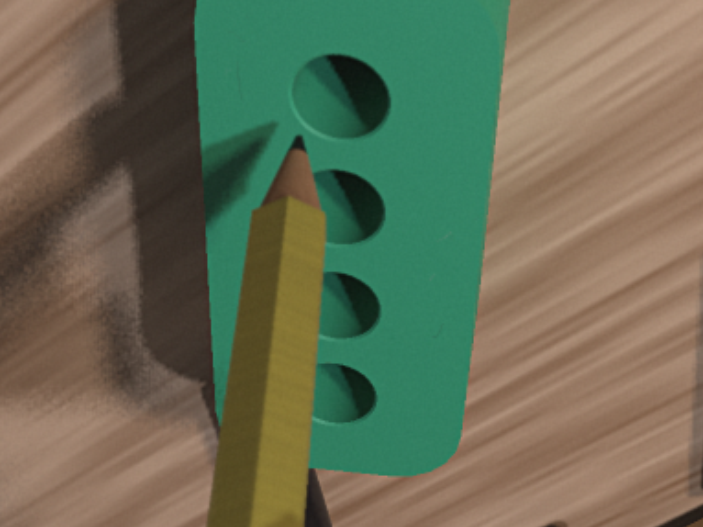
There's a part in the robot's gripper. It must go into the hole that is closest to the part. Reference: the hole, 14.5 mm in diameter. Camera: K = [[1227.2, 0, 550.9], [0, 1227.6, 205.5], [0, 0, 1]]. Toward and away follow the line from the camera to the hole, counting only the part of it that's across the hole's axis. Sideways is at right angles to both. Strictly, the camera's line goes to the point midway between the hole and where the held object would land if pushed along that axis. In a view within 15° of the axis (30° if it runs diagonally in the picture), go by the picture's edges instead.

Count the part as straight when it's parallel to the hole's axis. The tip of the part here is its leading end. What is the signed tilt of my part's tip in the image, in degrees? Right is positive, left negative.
-9°
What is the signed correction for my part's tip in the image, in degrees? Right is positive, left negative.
9°
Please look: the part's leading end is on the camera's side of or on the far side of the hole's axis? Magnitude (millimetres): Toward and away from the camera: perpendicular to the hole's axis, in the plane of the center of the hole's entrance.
3 mm to the far side
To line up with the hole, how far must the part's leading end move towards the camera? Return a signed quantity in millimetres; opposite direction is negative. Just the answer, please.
3
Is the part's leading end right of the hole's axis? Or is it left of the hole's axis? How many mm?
4 mm left
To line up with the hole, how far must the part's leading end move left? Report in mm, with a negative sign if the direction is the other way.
-4
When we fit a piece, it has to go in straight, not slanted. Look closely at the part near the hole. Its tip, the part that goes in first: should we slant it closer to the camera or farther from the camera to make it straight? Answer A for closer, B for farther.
B
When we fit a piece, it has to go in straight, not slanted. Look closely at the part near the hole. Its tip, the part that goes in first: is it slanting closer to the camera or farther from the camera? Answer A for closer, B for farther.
A
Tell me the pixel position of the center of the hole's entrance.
(339, 99)
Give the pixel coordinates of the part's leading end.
(299, 137)
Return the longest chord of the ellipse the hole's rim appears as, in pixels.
98
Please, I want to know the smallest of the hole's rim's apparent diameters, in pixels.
82
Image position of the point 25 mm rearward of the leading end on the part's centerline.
(285, 258)
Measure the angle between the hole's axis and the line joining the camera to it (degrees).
32
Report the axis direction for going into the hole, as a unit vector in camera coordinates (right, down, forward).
[0.03, -0.57, 0.82]
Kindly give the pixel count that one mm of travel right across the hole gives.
6.8
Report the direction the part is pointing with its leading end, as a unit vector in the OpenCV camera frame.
[-0.08, -0.67, 0.74]
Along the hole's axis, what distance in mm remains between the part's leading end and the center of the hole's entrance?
9 mm
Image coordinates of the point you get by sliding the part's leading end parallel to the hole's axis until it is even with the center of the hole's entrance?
(310, 106)
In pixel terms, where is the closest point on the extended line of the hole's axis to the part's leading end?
(328, 129)
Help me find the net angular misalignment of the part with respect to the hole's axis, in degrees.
10
